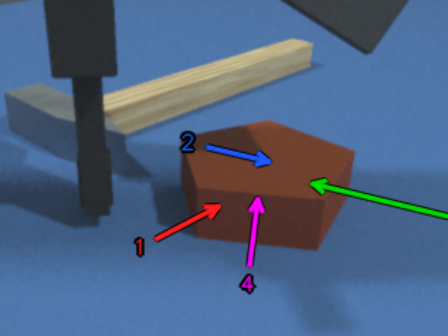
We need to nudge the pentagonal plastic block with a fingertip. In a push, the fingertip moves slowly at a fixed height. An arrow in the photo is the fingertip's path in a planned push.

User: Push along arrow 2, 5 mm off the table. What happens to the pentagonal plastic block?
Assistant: It slides, and turns clockwise by about 30° (seen from above).
